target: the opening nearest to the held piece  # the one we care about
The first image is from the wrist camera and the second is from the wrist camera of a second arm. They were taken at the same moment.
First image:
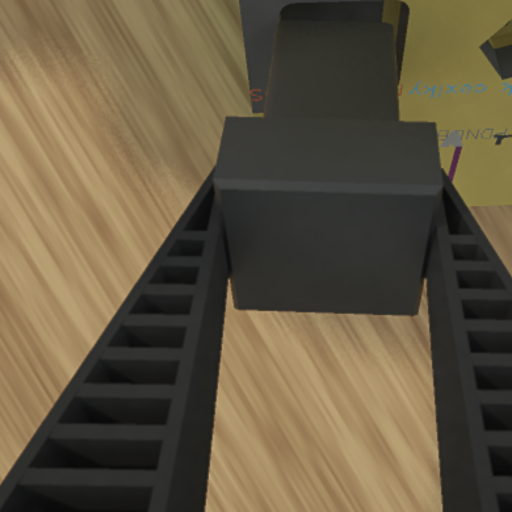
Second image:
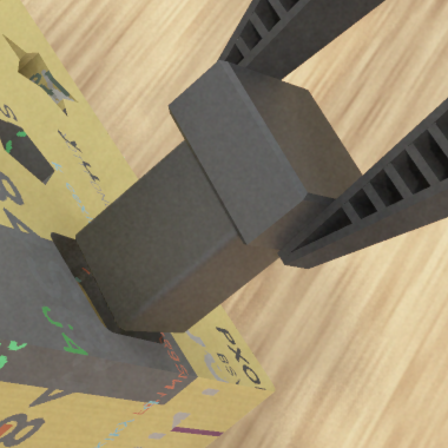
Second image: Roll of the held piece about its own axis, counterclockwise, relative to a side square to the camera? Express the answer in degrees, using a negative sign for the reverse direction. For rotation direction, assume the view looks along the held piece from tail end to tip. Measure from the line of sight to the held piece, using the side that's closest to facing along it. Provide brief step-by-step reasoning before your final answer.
Across its tip, its midline runs from x=106, y=240 to x=152, y=331
Square to the camera, that would run from x=95, y=243 to x=163, y=327
So it's rolled about 25° clockwise
Answer: -25
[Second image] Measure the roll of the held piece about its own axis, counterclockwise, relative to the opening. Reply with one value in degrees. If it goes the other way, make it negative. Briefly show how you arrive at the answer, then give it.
Across its tip, its midline runs from x=106, y=240 to x=152, y=331
Matched to the opening, that would run from x=106, y=240 to x=152, y=331
So it's rolled about 0°
Answer: 0
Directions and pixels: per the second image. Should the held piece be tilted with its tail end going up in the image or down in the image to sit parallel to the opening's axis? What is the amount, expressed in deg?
up, 1°
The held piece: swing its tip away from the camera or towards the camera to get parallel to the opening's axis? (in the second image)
towards
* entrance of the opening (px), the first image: x=343, y=51
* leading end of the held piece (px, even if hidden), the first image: x=334, y=69
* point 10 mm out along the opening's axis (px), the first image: x=346, y=86
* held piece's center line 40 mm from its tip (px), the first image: x=328, y=213
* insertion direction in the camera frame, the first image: [-0.05, -0.84, 0.55]
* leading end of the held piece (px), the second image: x=129, y=285
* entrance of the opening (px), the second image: x=108, y=288
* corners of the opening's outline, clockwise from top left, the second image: x=45, y=229, x=109, y=250, x=168, y=345, x=106, y=331
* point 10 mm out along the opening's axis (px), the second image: x=143, y=257
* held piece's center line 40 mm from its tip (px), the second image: x=271, y=167
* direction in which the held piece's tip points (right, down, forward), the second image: [-0.68, 0.62, 0.39]
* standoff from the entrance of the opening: 3.9 mm
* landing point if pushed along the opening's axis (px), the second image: x=115, y=296
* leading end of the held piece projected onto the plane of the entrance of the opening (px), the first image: x=333, y=55
